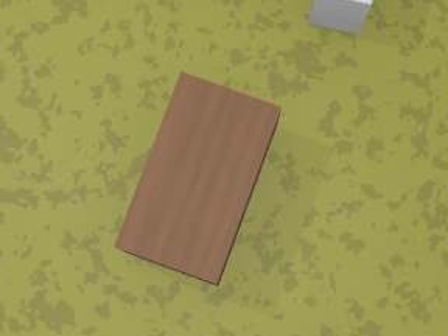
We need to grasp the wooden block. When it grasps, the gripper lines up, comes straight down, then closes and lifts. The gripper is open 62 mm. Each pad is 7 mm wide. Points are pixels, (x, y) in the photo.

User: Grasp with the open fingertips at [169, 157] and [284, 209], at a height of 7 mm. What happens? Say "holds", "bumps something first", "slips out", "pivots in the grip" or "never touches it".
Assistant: bumps something first
